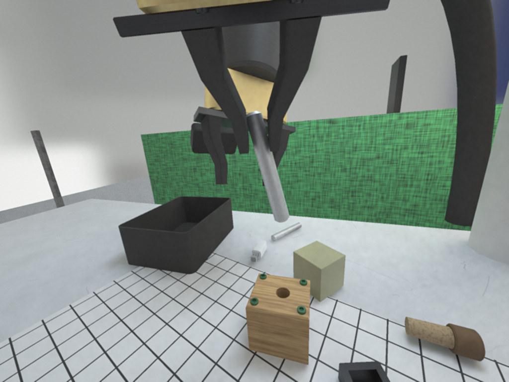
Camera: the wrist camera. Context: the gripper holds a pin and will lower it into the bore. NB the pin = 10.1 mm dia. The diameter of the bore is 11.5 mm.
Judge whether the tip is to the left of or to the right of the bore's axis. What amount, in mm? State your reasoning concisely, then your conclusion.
Tip at [282, 220], bore at [282, 292]
Gap along the axis ≈ 67.9 mm
Pushed straight in, it lands at [284, 303]
Its miss has a component of 1.5 px to the right
Scale that way ≈ 1.29 px/mm
Offset = 1.5 / 1.29 = 1.2 mm
Answer: Right, 1.2 mm
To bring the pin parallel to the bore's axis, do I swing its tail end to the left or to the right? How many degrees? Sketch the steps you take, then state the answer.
Tip at [282, 220]
50 mm back along its center line: [262, 146]
If it were straight, that would be at [280, 143]
The difference has a component of 19.1 px to the left
At about 1.65 px/mm, that's 19.1 / 1.65 = 11.6 mm
Its tail end leans asin(11.6 / 50) = 13° that way, so its tip points to the right
Answer: Right, 13°
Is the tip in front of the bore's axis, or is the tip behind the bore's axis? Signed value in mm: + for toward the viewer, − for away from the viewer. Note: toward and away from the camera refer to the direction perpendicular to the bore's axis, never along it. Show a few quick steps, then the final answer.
Tip at [282, 220], bore at [282, 292]
Gap along the axis ≈ 67.9 mm
Pushed straight in, it lands at [284, 303]
Its miss has a component of 10.3 px toward the viewer
Scale that way ≈ 1.01 px/mm
Offset = 10.3 / 1.01 = 10.2 mm
Answer: 10.2
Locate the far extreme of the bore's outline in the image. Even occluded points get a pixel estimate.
[282, 287]
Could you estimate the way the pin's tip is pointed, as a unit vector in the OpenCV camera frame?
[0.28, 0.94, 0.19]
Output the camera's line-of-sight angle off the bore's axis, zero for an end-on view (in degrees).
47°
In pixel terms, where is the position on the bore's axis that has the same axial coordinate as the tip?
[280, 214]
